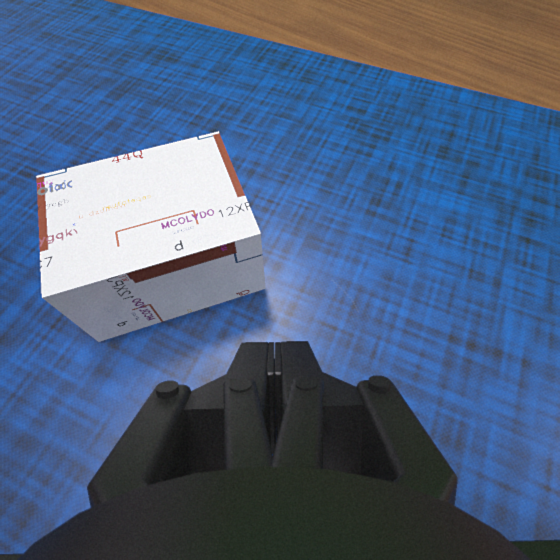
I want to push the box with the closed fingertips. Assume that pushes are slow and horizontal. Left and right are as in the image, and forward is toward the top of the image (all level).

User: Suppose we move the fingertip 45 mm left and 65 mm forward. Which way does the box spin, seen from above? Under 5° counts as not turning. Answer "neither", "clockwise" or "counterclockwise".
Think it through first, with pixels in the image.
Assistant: The push goes from (275, 378) to (157, 205).
In the image, it goes mostly up.
The center of mass is at (159, 236). Projected to the push's height, it's at (152, 222).
The push's line passes right of the center of mass.
Pushing up, right of the center of mass, turns it counterclockwise.
Answer: counterclockwise

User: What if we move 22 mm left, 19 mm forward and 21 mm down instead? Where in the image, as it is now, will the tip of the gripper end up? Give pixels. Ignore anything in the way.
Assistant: (216, 341)

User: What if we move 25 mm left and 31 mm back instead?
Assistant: (174, 502)

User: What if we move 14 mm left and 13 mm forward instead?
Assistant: (230, 335)

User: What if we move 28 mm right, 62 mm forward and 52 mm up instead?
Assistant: (385, 75)
